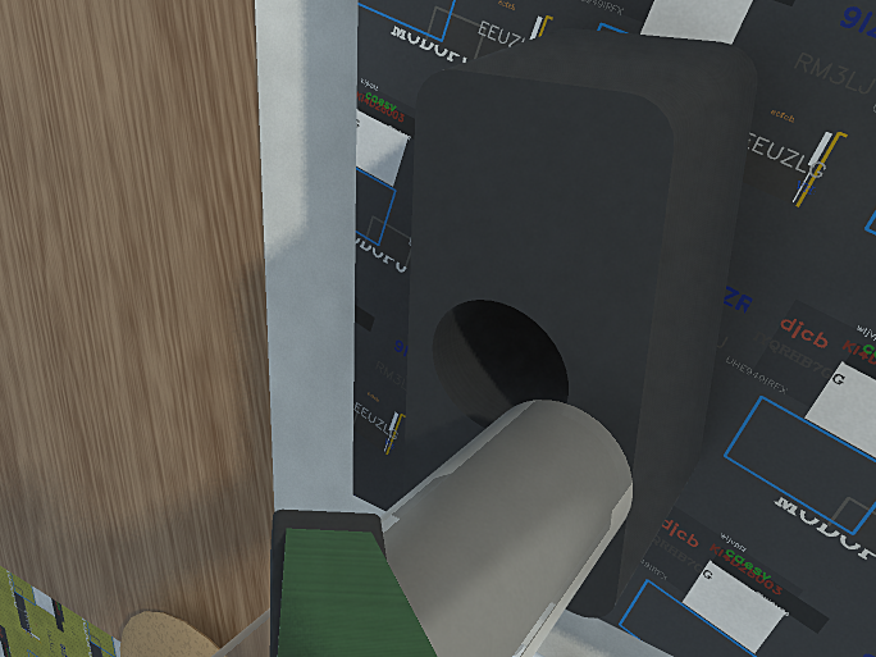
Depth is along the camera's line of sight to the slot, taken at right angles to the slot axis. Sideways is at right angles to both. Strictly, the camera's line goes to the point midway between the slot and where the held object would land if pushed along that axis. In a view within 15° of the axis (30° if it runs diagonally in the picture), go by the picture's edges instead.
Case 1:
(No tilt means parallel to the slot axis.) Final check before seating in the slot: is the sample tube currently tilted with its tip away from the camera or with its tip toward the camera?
It is tilted with its tip 10° away from the camera.

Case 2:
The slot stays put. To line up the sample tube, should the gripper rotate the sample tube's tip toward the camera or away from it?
Rotate the tip 10° toward the camera.

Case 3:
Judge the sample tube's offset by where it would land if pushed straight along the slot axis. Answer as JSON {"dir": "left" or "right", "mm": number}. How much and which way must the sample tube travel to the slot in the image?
{"dir": "left", "mm": 19.0}
